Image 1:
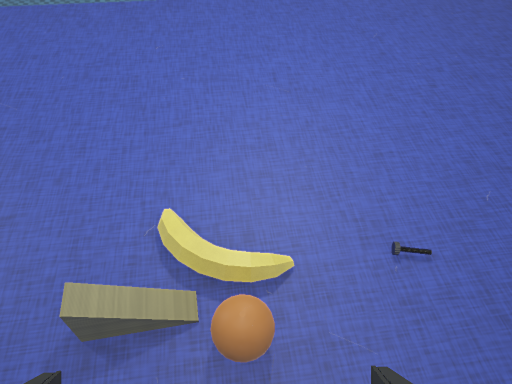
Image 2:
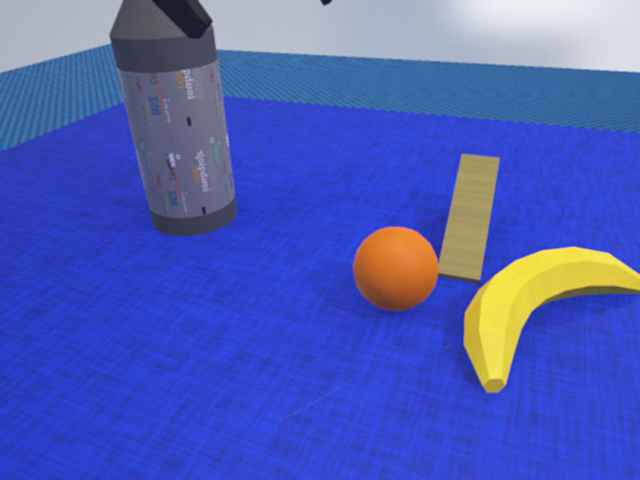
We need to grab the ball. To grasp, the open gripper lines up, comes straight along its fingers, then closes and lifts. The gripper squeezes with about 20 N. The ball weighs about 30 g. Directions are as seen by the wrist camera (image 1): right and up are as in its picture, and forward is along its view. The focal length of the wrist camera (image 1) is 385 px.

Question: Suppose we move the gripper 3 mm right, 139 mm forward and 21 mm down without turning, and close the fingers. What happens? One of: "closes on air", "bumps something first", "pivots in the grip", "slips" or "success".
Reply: success

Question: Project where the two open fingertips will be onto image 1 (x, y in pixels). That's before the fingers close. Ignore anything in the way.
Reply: (165, 316) and (317, 314)

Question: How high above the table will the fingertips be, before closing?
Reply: 31 mm
